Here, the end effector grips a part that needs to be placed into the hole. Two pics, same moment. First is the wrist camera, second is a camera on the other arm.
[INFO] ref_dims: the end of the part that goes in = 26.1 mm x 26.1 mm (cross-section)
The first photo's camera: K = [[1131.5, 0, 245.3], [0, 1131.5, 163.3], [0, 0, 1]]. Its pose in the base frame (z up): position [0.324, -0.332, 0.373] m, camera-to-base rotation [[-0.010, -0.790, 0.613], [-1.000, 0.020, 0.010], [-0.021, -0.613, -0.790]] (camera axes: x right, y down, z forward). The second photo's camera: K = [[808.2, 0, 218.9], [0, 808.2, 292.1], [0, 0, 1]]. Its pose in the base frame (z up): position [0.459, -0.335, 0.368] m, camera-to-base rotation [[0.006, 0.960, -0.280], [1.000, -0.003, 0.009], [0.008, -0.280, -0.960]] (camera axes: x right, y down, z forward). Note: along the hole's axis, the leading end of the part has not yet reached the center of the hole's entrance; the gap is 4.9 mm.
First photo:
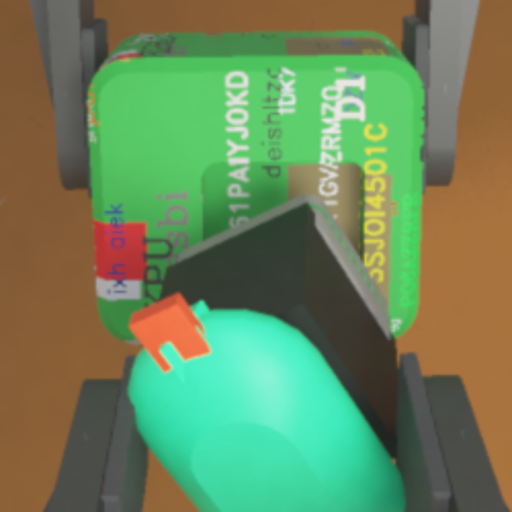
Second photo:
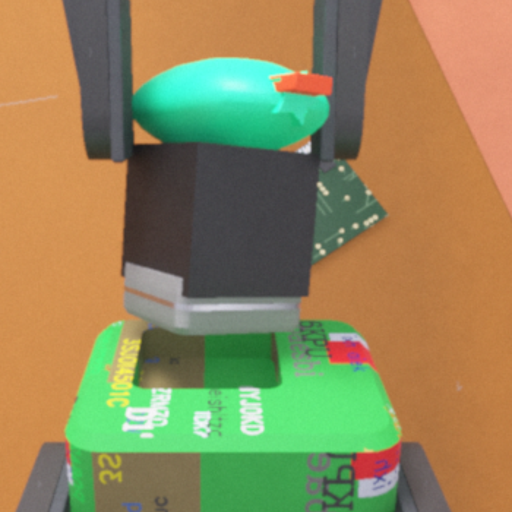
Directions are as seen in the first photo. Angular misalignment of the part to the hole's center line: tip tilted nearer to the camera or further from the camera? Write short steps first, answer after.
Tip at (284, 279)
30 mm back along its center line: (275, 403)
If it were straight, that would be at (290, 358)
The difference has a component of 46.1 px further from the camera
At about 6.72 px/mm, that's 46.1 / 6.72 = 6.9 mm
Its back end leans asin(6.9 / 30) = 13° that way, so its tip points nearer to the camera
So: Nearer

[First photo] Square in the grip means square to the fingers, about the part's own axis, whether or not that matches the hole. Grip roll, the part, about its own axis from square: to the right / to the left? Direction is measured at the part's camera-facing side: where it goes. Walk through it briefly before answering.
Across its tip, its midline runs from (218, 309) to (352, 249)
Square in the fingers, that would run from (207, 277) to (361, 282)
So it's rolled about 30° to the left
So: Left

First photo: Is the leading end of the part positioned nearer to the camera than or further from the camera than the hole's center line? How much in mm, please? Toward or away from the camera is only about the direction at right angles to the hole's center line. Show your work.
The first photo: tip at (284, 279), hole at (283, 239)
The second photo: tip at (208, 321), hole at (207, 355)
Let g be the gap along the axis, d the offset away from the first photo's camera, and s the offset to the right in the first photo
s ≈ -0.5 mm
In the first photo it looks 6.5 mm out along the axis: 0.32 g + 0.95 d = 6.5
In the second photo it looks 6.6 mm out along the axis: 0.9 g + 0.43 d - 0.02 s = 6.6
Solving: g = 4.8 mm, d = 5.2 mm
So: 5.2 mm further

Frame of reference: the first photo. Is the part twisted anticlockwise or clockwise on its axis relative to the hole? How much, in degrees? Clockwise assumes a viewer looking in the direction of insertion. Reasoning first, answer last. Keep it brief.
Across its tip, its midline runs from (218, 309) to (352, 249)
Matched to the hole, that would run from (207, 278) to (361, 281)
So it's rolled about 29° anticlockwise
So: 29° anticlockwise
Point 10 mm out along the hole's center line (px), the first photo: (285, 260)
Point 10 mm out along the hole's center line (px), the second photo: (207, 306)
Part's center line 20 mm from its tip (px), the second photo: (215, 215)
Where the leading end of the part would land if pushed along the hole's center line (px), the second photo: (208, 344)
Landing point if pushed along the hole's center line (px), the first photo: (283, 269)

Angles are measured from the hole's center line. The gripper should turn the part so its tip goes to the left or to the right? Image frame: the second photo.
So the tip goes to the right.

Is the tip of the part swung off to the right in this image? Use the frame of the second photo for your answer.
No.
